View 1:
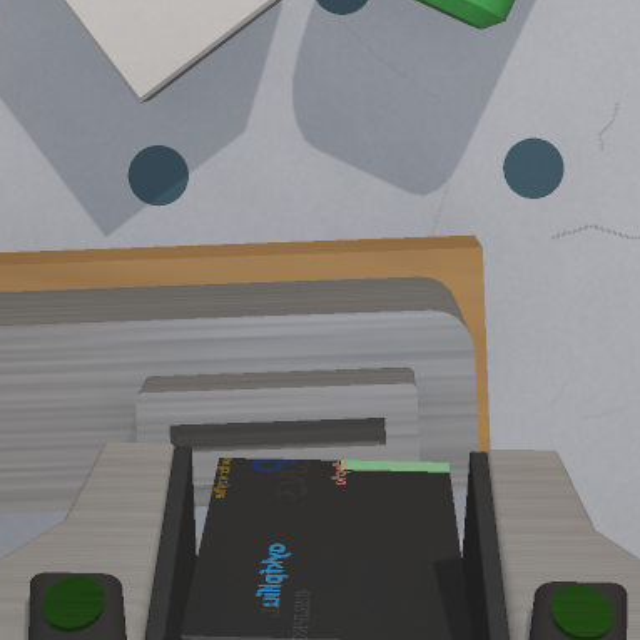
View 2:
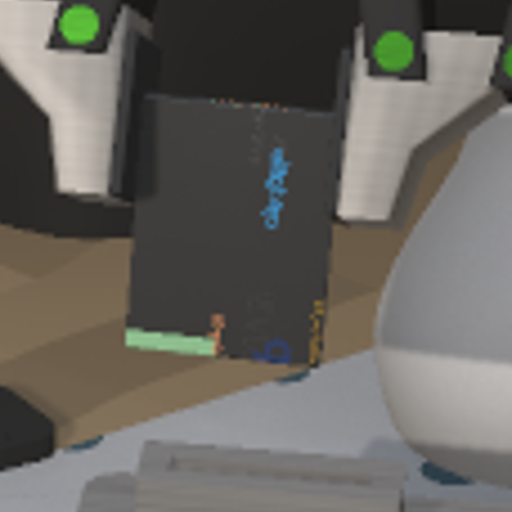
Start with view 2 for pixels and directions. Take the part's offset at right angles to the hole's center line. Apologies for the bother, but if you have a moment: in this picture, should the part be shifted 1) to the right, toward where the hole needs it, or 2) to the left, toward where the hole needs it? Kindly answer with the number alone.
1
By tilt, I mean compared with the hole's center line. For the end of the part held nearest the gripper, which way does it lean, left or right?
right
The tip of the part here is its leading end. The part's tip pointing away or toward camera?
toward
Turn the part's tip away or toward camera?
away
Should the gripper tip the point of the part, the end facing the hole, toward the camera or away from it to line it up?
Away from it
